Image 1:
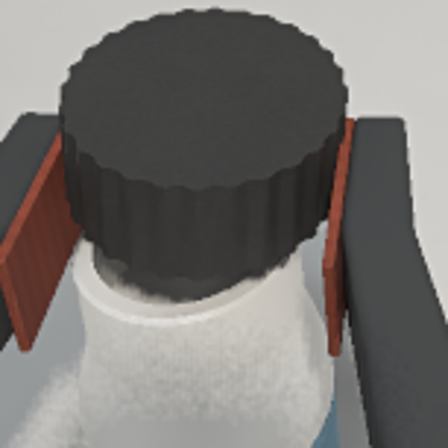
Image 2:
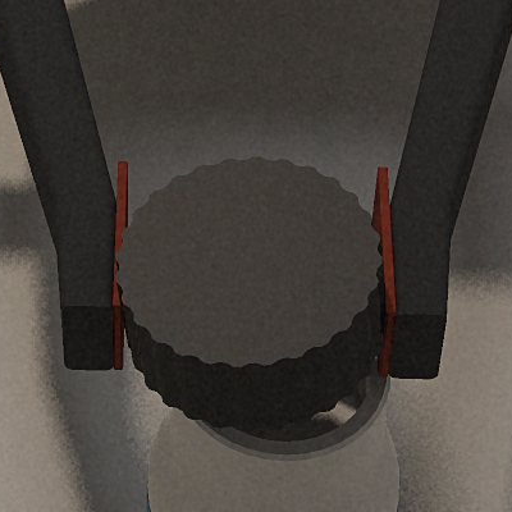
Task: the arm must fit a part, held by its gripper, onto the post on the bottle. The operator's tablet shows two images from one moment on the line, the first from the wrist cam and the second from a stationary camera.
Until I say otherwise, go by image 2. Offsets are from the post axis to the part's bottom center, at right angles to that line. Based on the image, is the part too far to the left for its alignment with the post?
Yes
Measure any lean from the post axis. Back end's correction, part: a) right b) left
a
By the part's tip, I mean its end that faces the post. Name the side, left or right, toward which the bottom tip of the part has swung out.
right
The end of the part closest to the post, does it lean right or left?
It leans right.
